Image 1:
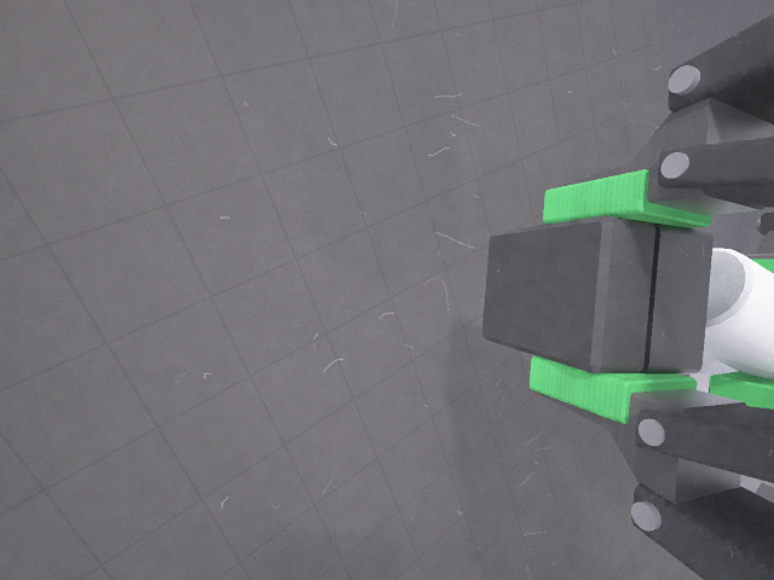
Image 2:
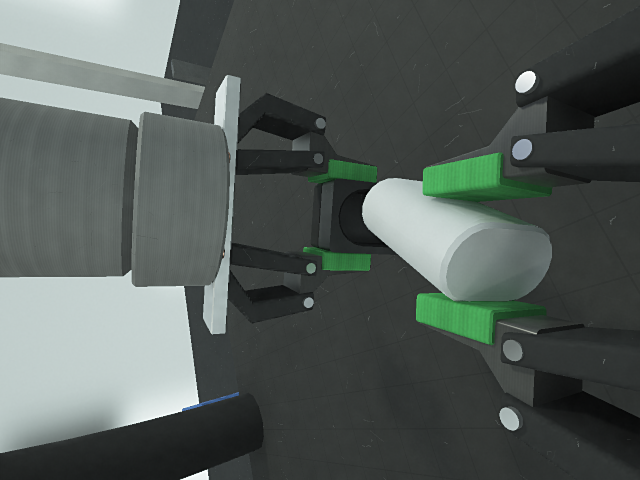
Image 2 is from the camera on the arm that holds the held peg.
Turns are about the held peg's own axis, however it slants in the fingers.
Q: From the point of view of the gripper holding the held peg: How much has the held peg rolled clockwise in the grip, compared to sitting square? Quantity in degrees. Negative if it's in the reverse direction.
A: 0
